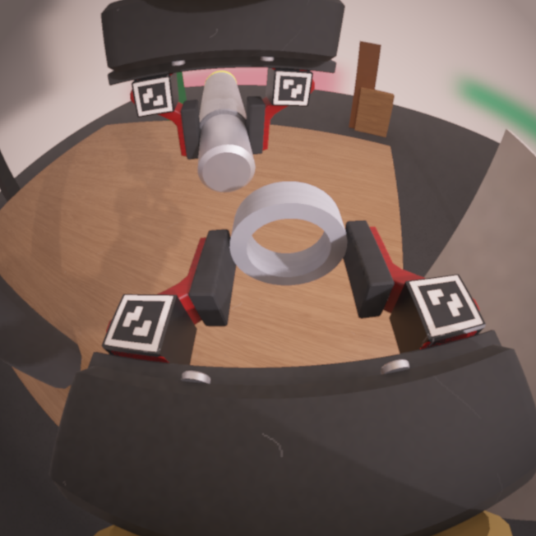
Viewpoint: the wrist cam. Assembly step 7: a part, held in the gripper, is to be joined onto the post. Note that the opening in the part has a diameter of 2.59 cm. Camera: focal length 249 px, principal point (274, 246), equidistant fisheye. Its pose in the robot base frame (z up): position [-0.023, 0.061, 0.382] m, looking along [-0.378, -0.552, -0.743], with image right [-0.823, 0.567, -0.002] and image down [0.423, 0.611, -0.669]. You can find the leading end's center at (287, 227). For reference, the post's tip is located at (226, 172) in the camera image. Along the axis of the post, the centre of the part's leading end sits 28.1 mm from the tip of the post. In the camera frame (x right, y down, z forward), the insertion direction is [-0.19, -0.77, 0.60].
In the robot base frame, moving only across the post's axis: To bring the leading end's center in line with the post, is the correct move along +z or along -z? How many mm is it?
+z, 5.5 mm

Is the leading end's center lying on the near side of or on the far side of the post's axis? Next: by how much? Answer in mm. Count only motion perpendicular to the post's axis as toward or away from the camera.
far side, 7.6 mm

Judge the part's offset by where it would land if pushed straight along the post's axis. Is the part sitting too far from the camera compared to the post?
Yes

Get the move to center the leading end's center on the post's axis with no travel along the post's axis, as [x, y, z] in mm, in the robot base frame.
[16.9, -6.9, 5.5]

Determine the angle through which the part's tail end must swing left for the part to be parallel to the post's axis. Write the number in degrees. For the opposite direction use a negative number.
-10

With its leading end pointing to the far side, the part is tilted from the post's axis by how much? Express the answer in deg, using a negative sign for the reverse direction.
8

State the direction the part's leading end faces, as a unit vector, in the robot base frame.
[-0.56, -0.82, -0.04]
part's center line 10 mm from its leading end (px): (288, 248)
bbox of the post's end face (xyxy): [202, 152, 250, 191]
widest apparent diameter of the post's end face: 48 px
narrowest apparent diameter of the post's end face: 39 px
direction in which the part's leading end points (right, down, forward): [0.00, -0.71, 0.70]
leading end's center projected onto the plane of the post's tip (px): (271, 178)
